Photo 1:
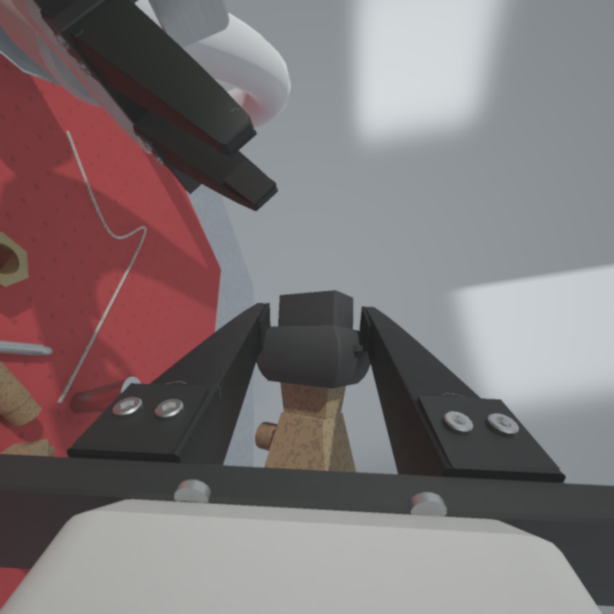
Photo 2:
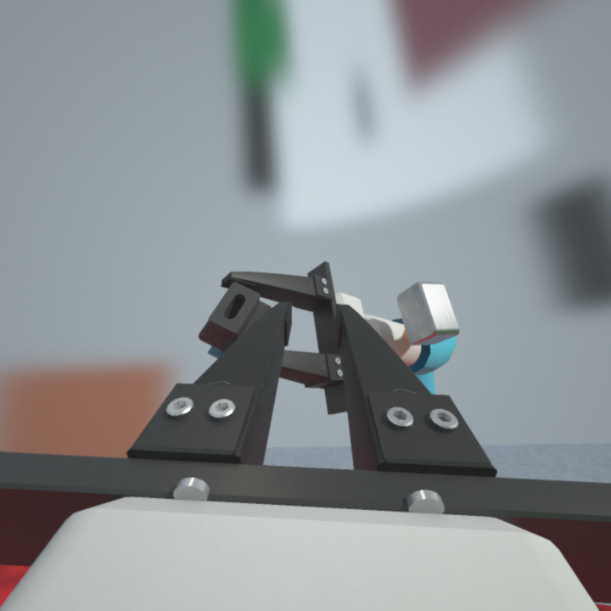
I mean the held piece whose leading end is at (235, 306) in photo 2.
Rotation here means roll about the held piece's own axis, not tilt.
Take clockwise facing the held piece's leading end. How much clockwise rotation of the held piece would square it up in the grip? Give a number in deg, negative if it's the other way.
-31
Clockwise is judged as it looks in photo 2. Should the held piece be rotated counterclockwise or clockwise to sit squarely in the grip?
counterclockwise
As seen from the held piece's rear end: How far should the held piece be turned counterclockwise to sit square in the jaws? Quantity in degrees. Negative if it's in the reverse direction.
-31
